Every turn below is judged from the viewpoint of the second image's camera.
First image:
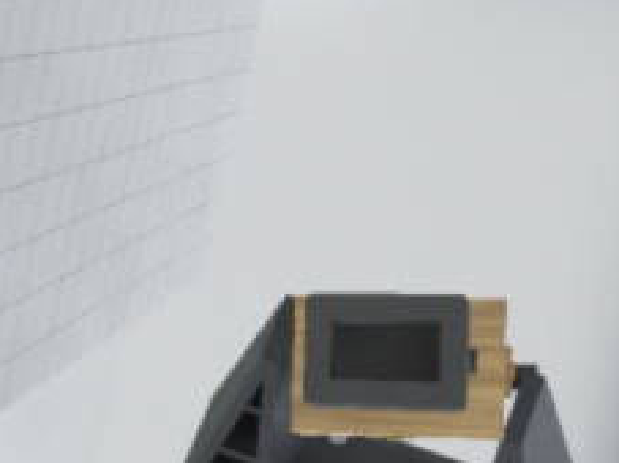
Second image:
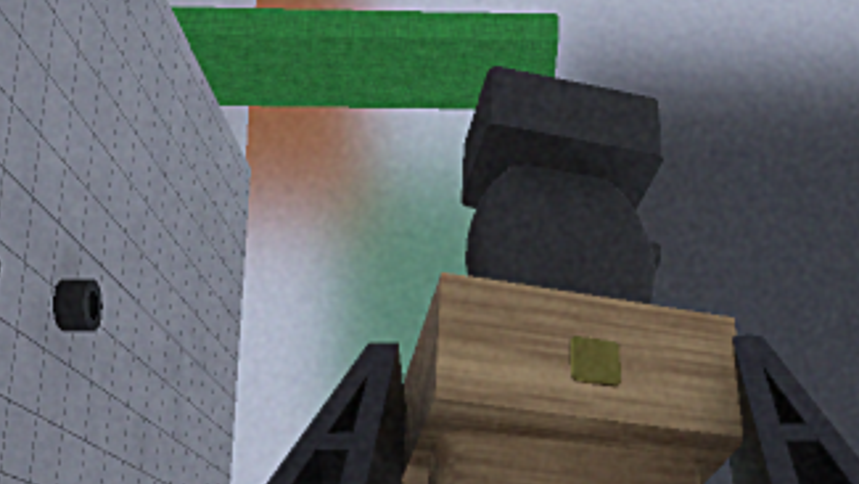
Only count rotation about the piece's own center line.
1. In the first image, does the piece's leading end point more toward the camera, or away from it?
Toward
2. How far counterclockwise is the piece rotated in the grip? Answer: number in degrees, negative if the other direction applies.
-17.2
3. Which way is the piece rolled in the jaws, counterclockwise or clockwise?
Clockwise
